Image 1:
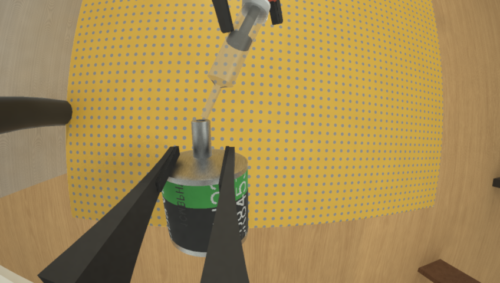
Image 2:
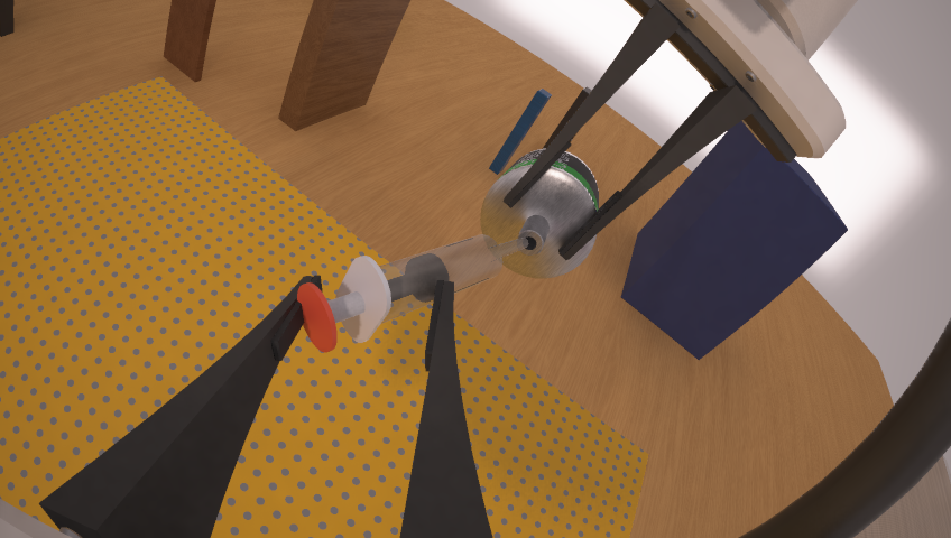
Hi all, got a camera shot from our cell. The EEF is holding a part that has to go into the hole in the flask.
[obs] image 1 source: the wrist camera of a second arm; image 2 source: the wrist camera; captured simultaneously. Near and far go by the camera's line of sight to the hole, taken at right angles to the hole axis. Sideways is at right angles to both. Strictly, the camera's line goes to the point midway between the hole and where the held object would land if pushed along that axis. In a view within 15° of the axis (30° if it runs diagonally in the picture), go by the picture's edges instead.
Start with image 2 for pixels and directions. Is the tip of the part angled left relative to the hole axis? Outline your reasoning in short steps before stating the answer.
Tip at (524, 242)
50 mm back along its center line: (429, 276)
If it were straight, that would be at (496, 299)
The difference has a component of 73.2 px left
At about 3.22 px/mm, that's 73.2 / 3.22 = 22.7 mm
Its back end leans asin(22.7 / 50) = 27° that way, so its tip points right
Answer: No
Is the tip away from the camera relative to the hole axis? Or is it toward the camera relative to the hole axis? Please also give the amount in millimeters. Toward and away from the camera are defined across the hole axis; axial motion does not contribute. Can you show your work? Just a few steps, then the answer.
Image 2: tip at (524, 242), hole at (529, 243)
Image 1: tip at (204, 117), hole at (200, 120)
Let g be the gap along the axis, d the offset away from image 2's camera, and s the offset to the right in image 2
s ≈ -2.0 mm
In image 2 it looks 0.5 mm out along the axis: 0.38 g + 0.93 d + 0.01 s = 0.5
In image 1 it looks 1.5 mm out along the axis: 0.99 g + 0.17 d - 0.02 s = 1.5
Solving: g = 1.5 mm, d = 0.0 mm
Answer: 0.0 mm
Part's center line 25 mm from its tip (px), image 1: (221, 78)
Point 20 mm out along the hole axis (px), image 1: (199, 85)
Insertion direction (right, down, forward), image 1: [0.00, 0.97, 0.26]
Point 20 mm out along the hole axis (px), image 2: (521, 262)
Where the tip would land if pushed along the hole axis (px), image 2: (524, 241)
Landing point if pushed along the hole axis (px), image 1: (204, 120)
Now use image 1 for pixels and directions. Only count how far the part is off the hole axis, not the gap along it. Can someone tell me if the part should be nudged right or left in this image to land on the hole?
It should be nudged left.
